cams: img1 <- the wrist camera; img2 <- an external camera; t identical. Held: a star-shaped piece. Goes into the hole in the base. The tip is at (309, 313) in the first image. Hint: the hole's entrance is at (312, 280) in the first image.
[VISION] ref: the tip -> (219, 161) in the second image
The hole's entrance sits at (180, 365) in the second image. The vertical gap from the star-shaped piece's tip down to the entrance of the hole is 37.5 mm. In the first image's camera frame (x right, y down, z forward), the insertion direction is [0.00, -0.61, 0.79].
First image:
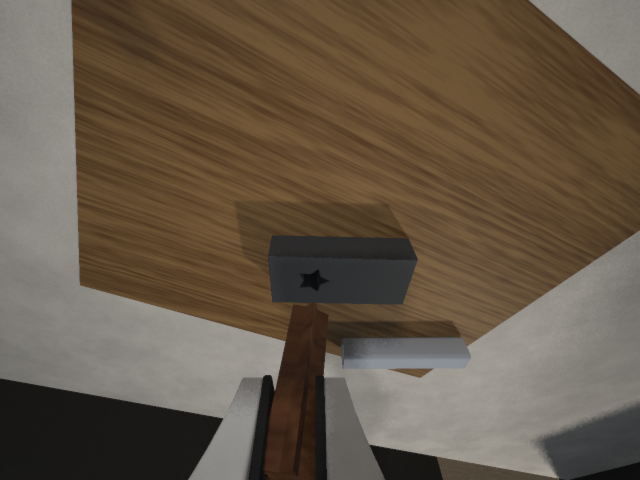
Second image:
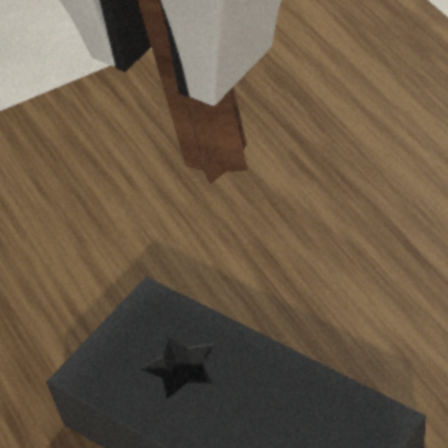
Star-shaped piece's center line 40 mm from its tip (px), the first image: (288, 455)
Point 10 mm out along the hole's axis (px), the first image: (312, 296)
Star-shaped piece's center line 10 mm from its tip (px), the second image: (209, 119)
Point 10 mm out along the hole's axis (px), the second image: (173, 335)
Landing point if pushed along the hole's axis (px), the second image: (240, 287)
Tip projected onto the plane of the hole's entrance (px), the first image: (310, 244)

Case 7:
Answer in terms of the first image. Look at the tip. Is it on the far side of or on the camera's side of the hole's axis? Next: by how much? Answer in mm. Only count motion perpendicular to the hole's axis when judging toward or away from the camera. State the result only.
Camera's side, 23.2 mm

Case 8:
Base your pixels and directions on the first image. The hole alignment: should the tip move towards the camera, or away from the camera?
Away

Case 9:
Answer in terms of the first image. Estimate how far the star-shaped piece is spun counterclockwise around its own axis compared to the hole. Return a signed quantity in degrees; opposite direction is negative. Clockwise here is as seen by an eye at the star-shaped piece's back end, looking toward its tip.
+2

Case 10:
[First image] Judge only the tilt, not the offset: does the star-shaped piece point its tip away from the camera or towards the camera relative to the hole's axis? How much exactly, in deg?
Away, 1 degree

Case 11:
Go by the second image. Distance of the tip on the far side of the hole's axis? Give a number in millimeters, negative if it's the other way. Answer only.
+17.4

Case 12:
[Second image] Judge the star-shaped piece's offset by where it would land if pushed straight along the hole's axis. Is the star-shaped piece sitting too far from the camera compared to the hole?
Yes

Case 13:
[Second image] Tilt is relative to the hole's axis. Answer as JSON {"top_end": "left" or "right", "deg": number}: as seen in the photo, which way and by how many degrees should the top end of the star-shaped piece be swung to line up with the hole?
{"top_end": "right", "deg": 4}

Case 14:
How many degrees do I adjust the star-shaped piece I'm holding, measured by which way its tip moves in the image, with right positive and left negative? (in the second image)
-4°
